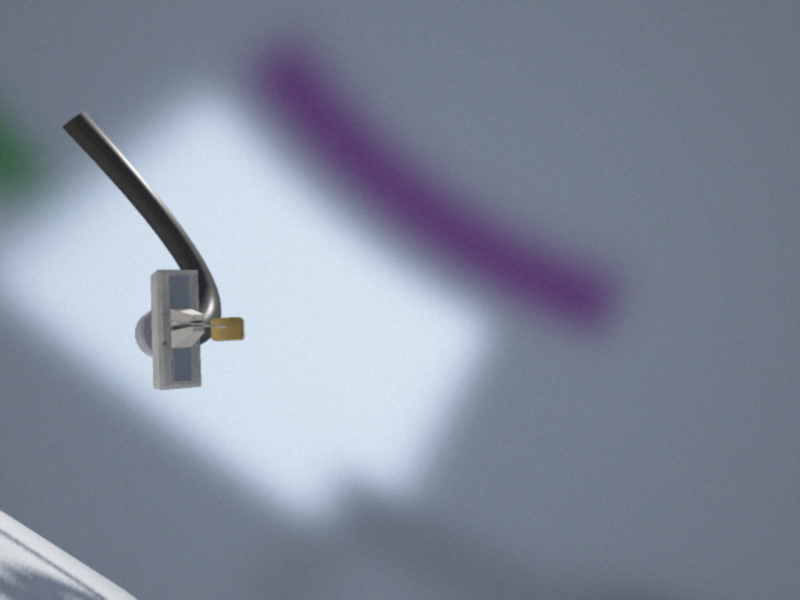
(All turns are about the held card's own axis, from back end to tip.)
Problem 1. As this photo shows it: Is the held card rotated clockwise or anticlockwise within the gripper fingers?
Clockwise
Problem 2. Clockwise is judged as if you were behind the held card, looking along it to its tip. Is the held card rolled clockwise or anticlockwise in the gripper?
Anticlockwise
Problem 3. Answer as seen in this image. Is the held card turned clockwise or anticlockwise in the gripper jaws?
Clockwise
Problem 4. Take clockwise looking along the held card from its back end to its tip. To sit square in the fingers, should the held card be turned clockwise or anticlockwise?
Clockwise
